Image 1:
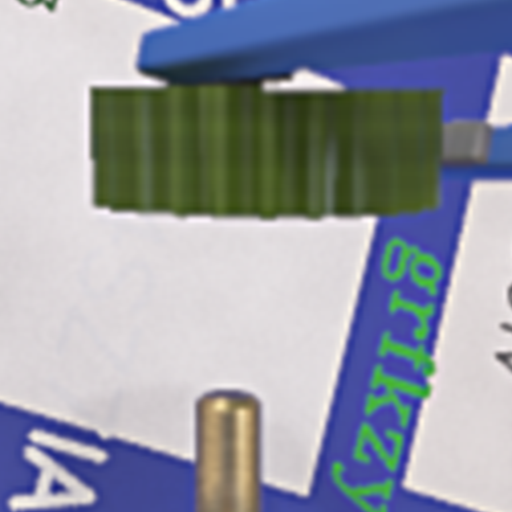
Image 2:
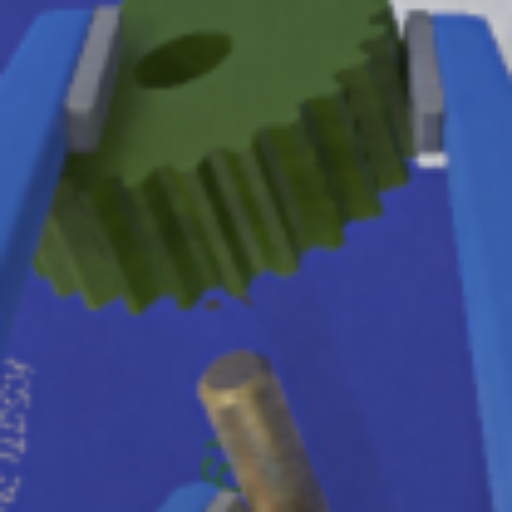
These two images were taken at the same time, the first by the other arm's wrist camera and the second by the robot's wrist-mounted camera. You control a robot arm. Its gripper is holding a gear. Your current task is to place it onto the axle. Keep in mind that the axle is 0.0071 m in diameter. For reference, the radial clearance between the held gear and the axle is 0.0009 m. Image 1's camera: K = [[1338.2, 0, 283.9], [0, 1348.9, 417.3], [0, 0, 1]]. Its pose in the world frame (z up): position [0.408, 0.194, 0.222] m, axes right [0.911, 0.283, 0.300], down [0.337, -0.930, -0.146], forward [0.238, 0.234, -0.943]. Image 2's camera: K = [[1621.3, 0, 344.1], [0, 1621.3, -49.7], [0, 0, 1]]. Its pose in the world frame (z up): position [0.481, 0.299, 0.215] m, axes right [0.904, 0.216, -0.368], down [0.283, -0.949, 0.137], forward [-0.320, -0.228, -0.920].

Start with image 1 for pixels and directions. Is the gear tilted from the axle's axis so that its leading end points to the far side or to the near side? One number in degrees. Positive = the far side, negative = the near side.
0
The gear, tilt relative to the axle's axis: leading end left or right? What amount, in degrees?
0°
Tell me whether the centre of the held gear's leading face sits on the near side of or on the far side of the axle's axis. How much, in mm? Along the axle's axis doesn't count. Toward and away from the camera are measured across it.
Far side, 5 mm
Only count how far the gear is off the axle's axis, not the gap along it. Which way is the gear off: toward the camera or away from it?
Away from the camera, 5 mm.
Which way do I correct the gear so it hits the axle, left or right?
left
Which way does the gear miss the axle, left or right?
right
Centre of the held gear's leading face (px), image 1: (266, 204)
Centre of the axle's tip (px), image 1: (227, 394)
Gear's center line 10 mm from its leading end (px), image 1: (266, 105)
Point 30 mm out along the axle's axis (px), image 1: (227, 97)
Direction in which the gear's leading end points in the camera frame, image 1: [-0.01, 0.97, 0.23]
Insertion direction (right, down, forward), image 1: [-0.01, 0.97, 0.23]
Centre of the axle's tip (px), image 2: (232, 370)
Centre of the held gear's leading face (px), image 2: (228, 173)
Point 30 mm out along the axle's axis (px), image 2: (117, 97)
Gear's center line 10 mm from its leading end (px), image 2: (189, 77)
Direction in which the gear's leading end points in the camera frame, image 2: [0.29, 0.86, 0.41]
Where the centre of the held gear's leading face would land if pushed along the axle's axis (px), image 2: (295, 343)
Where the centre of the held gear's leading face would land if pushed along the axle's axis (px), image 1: (265, 385)
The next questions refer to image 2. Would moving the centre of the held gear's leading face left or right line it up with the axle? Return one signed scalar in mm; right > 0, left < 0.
-6
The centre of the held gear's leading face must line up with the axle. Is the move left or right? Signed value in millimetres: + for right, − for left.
-6
